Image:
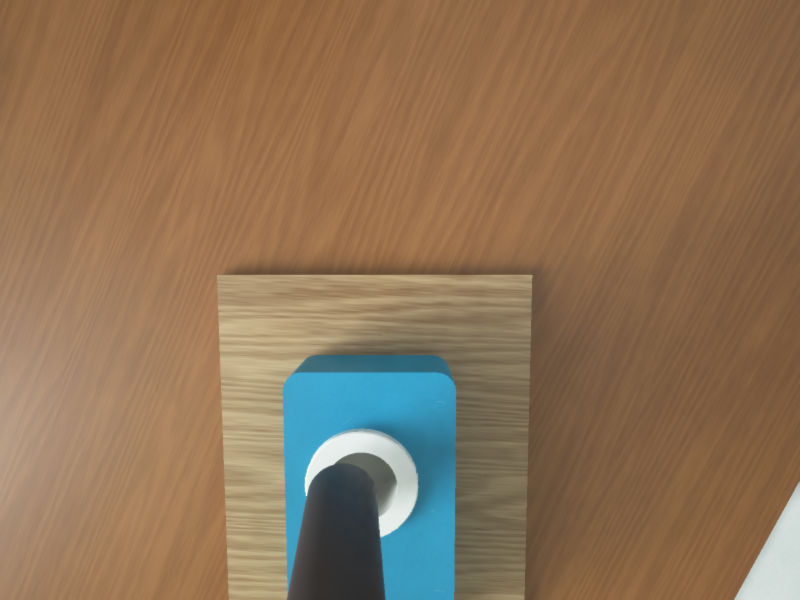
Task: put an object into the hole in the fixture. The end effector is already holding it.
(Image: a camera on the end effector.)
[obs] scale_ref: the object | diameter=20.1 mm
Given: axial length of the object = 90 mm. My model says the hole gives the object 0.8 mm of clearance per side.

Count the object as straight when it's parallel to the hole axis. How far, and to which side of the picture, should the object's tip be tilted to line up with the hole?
6° to the right

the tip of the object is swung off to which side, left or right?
left

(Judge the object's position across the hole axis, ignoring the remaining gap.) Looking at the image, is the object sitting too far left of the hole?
Yes

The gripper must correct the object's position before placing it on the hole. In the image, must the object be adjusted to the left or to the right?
To the right
